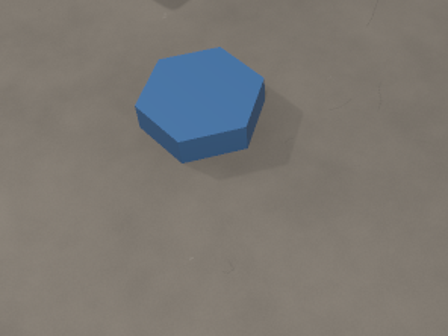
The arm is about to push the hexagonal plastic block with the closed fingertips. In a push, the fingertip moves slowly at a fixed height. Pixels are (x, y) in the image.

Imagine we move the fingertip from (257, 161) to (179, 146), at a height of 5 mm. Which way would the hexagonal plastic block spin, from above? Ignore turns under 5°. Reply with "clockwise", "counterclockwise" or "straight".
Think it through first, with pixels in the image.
In the image, it goes mostly left.
The center of mass is at (201, 102). Projected to the push's height, it's at (202, 107).
The push's line passes below the center of mass.
Pushing left, below the center of mass, turns it clockwise.
Answer: clockwise
